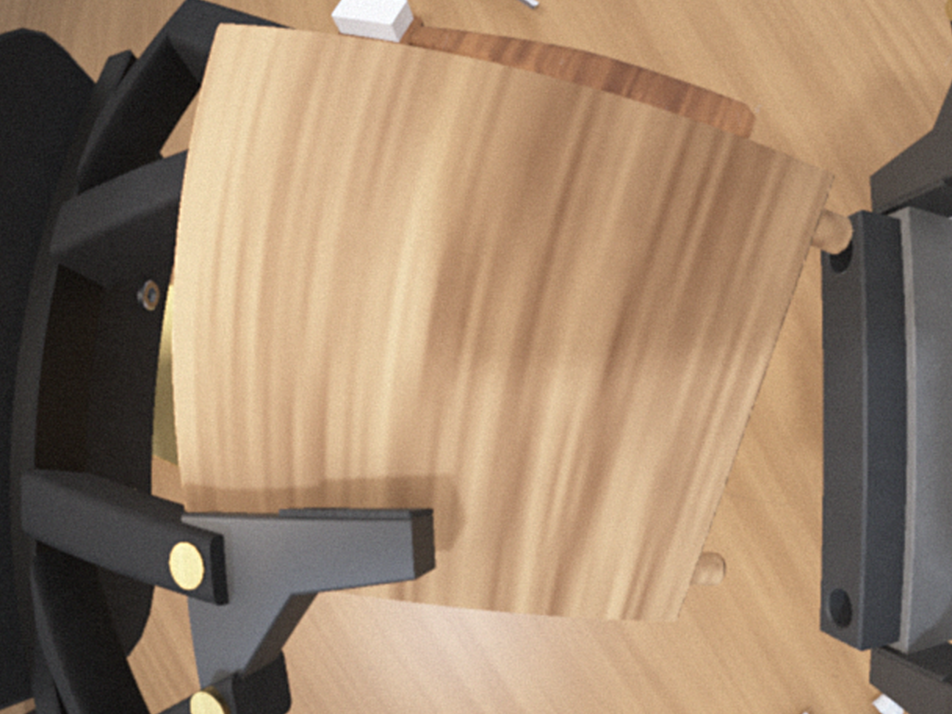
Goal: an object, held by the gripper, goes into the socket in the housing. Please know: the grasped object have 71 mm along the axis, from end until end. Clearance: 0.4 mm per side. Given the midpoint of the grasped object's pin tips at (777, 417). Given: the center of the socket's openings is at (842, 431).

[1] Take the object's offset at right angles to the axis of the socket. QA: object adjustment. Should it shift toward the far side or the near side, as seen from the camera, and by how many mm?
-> Near side, 2 mm
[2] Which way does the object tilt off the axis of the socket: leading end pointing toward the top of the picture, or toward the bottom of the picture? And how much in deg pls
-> down, 9 deg
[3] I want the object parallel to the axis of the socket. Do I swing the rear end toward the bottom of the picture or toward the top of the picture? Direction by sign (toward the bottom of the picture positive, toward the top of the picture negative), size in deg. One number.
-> 9
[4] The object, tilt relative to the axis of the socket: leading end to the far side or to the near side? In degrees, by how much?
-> 0 deg
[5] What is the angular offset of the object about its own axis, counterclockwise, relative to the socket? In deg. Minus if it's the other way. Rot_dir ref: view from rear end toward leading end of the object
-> -25
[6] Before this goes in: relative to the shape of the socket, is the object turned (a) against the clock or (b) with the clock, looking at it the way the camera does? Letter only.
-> b
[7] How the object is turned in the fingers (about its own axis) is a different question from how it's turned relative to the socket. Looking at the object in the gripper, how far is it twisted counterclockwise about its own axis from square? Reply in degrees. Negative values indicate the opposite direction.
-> -32
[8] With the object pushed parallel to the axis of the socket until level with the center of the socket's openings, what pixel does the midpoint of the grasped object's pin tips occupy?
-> (833, 418)
